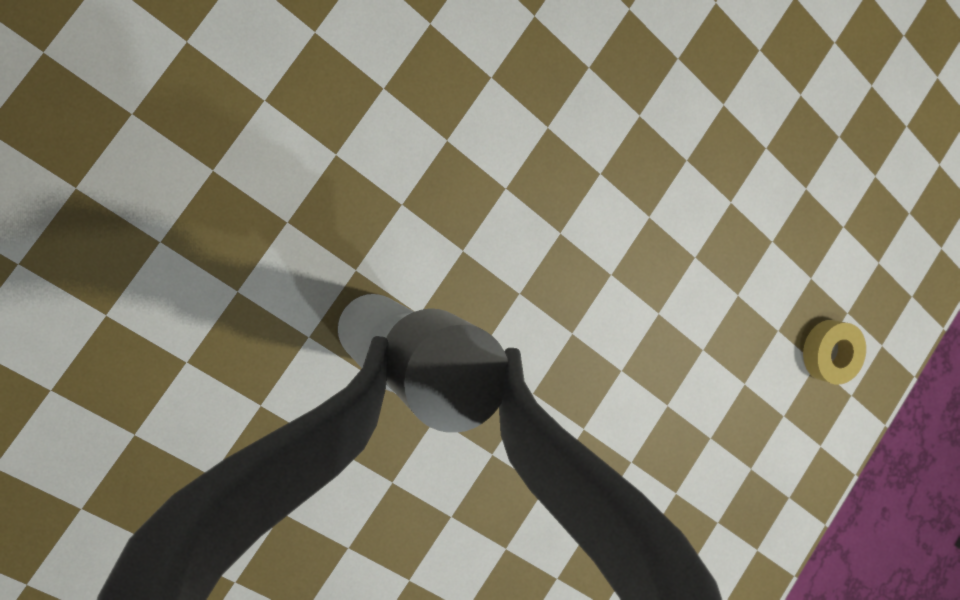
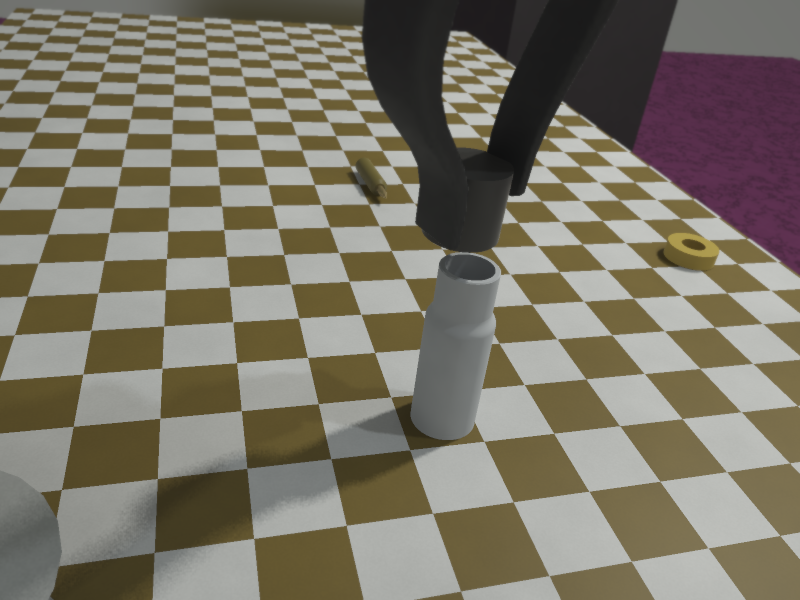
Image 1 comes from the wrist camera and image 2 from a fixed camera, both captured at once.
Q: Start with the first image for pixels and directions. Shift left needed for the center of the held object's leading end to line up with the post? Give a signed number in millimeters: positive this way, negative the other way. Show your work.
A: Leading end at [428, 356], post at [422, 367]
Gap along the axis ≈ 10.7 mm
Pushed straight on, it lands at [417, 348]
Its miss has a component of 4.7 px left
Scale that way ≈ 3.57 px/mm
Offset = 4.7 / 3.57 = 1.3 mm
Final answer: -1.3

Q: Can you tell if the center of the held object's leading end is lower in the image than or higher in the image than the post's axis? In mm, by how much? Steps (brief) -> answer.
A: Leading end at [428, 356], post at [422, 367]
Gap along the axis ≈ 10.7 mm
Pushed straight on, it lands at [417, 348]
Its miss has a component of 18.9 px up in the image
Scale that way ≈ 3.61 px/mm
Offset = 18.9 / 3.61 = 5.2 mm
Final answer: Higher, 5.2 mm
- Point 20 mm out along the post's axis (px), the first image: [444, 384]
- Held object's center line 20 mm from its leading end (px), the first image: [452, 375]
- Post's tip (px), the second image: [470, 267]
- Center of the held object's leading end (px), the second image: [459, 233]
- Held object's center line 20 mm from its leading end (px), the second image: [470, 175]
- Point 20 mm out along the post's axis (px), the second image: [480, 211]
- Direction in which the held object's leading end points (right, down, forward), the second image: [-0.12, 0.83, 0.55]
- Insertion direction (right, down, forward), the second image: [-0.10, 0.83, 0.54]
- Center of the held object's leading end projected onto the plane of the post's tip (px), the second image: [455, 262]
